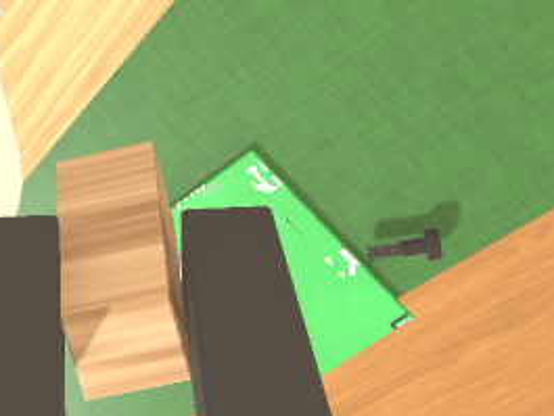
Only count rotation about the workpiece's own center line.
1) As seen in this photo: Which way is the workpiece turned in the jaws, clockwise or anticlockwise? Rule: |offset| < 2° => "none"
Anticlockwise
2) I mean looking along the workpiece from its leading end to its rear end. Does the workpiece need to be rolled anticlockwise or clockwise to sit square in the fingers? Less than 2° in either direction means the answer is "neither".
Anticlockwise
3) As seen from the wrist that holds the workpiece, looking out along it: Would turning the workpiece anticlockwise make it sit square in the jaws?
No
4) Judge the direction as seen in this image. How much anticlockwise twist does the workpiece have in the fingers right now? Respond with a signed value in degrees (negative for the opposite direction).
12
